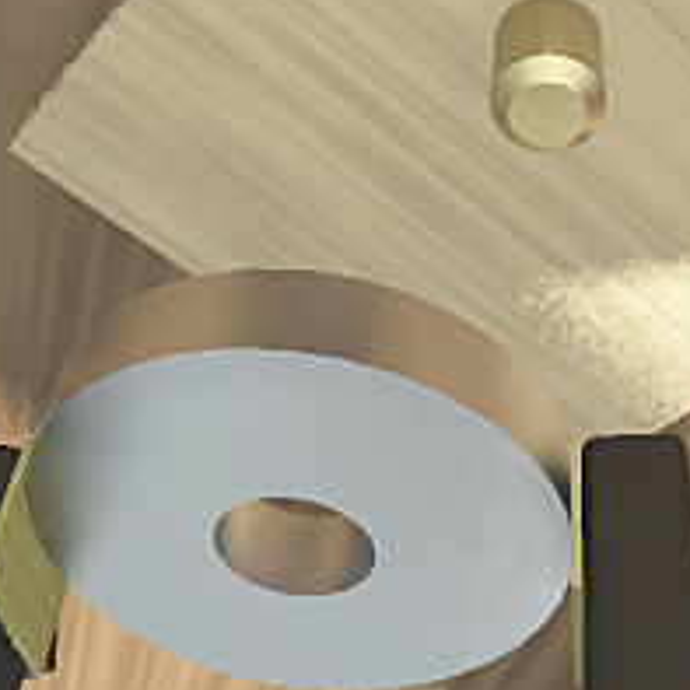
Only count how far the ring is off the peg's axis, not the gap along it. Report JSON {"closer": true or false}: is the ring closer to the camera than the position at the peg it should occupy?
{"closer": false}
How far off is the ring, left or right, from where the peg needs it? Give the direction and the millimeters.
19 mm left
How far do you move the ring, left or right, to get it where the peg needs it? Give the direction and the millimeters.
19 mm right
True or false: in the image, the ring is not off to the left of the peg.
False
